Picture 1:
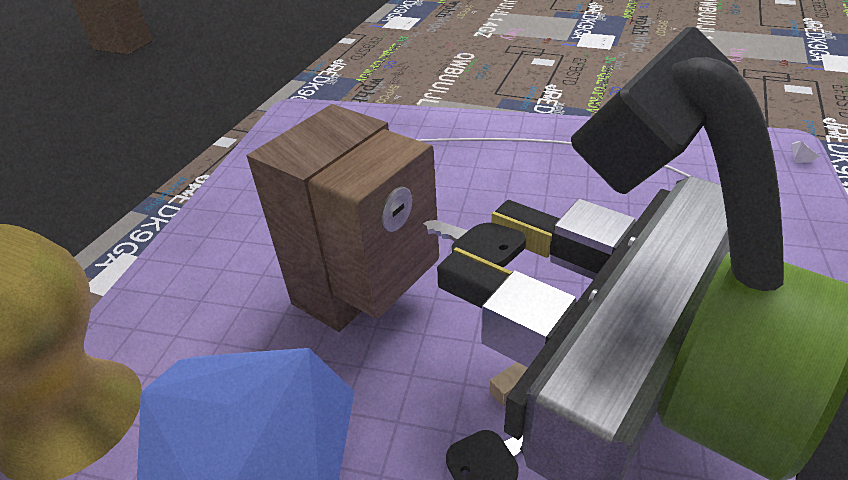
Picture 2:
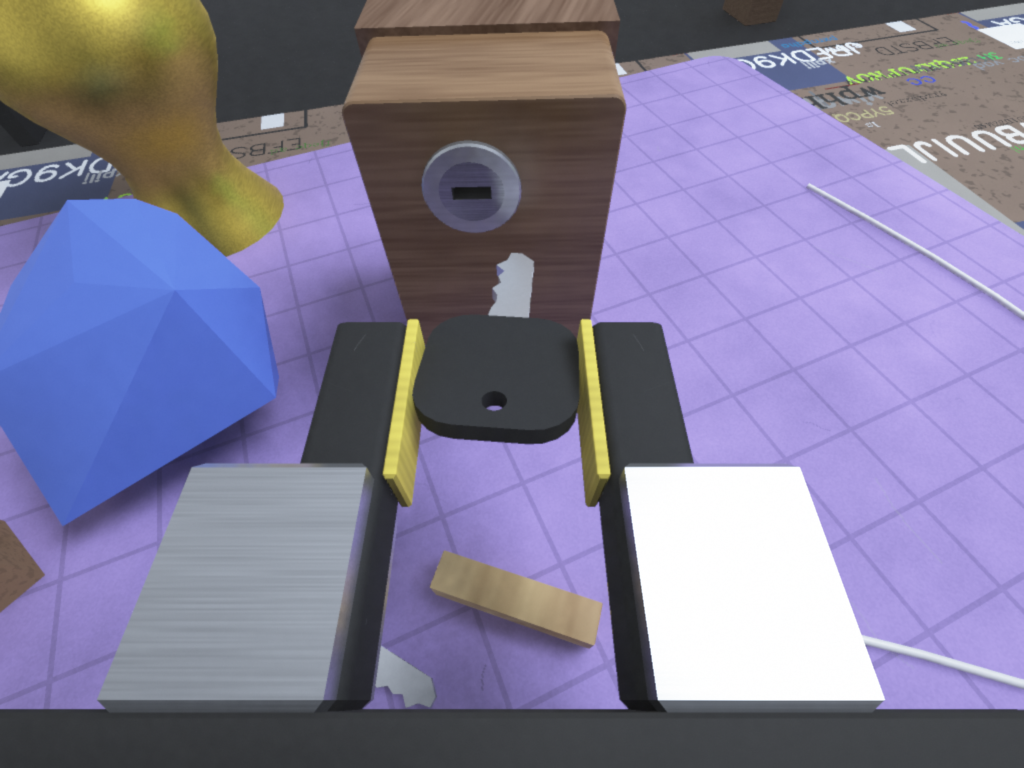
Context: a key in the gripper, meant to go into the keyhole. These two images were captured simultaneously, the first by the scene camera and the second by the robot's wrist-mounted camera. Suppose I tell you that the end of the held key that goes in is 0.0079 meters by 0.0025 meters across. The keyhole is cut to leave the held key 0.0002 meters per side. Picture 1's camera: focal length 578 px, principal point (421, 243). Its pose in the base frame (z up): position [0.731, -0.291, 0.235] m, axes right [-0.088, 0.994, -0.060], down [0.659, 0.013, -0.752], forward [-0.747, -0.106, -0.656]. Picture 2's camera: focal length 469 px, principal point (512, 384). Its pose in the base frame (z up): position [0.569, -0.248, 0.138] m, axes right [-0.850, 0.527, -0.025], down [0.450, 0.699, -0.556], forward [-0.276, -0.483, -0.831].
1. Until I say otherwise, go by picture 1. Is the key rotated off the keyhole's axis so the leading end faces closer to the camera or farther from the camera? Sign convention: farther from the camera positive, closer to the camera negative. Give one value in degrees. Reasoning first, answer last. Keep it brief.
Leading end at (425, 224)
30 mm back along its center line: (476, 241)
If it were straight, that would be at (480, 248)
The difference has a component of 5.2 px closer to the camera
At about 0.94 px/mm, that's 5.2 / 0.94 = 5.5 mm
Its back end leans asin(5.5 / 30) = 11° that way, so its leading end points farther from the camera
Final answer: 11
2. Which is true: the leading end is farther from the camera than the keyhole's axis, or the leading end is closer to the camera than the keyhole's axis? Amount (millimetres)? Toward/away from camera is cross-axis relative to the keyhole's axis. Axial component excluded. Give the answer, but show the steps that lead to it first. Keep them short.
Picture 1: leading end at (425, 224), keyhole at (398, 210)
Picture 2: leading end at (516, 258), keyhole at (471, 193)
Let g be the gap along the axis, d the offset away from picture 1's camera, and s the offset downward in picture 1
s ≈ 1.3 mm
In picture 1 it looks 13.9 mm out along the axis: 0.85 g + 0.53 d = 13.9
In picture 2 it looks 11.0 mm across the axis (right is positive): 0.8 d - 0.6 s = 11.0
Solving: g = 7.2 mm, d = 14.7 mm
Final answer: 14.7 mm farther
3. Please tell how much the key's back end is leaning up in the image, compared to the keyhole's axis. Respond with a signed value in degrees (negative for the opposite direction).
4
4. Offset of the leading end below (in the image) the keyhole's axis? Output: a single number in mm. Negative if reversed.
1.3
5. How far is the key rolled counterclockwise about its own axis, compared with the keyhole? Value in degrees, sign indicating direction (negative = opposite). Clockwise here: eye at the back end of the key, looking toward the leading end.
-1
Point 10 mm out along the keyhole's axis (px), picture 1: (416, 217)
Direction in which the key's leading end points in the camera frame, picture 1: [-0.72, -0.26, 0.64]
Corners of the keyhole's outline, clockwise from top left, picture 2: (451, 187), (491, 186), (491, 198), (452, 199)
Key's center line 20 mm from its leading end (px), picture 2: (508, 313)
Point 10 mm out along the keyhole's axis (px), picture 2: (469, 223)
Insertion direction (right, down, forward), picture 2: [0.00, -0.83, 0.56]
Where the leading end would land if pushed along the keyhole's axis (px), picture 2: (516, 237)
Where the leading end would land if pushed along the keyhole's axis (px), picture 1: (412, 219)
